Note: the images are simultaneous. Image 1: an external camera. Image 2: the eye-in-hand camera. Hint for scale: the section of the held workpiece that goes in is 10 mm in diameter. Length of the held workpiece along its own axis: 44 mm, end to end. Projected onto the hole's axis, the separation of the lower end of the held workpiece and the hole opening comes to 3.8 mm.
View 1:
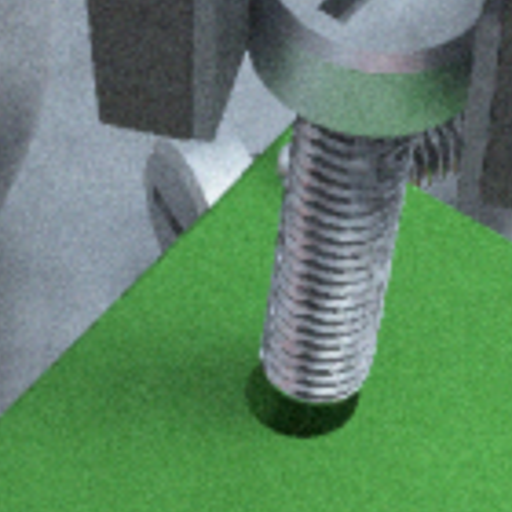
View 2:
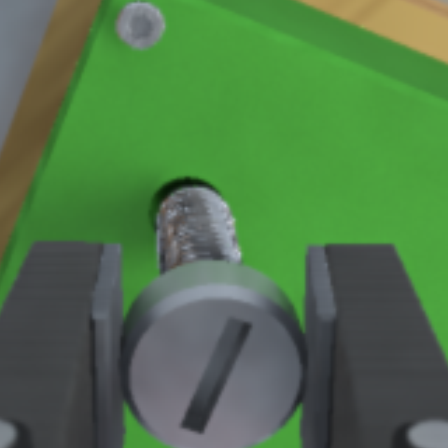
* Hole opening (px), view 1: x=302, y=392
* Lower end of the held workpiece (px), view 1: x=315, y=362
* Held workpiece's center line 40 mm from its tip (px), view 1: x=374, y=11
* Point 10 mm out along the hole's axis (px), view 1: x=307, y=315
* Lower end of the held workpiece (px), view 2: x=194, y=221
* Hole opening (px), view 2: x=187, y=213
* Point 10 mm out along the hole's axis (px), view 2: x=186, y=241
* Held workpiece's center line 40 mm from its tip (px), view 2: x=213, y=357
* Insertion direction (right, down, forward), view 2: [-0.02, -0.37, 0.93]
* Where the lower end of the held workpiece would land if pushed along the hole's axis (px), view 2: x=194, y=211
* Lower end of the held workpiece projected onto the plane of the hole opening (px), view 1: x=313, y=391
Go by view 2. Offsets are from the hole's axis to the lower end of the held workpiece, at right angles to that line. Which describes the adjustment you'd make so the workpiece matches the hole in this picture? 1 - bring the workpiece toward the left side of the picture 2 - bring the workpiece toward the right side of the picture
1
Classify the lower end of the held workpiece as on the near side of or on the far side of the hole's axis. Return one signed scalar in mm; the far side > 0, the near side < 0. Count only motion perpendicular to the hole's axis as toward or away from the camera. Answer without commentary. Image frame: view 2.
-0.4
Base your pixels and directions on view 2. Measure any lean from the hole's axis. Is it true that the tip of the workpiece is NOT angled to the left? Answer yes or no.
no
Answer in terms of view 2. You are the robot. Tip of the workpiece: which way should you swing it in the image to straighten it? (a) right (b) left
a
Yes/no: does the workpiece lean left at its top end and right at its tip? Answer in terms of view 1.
no
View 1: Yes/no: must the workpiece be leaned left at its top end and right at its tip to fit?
yes
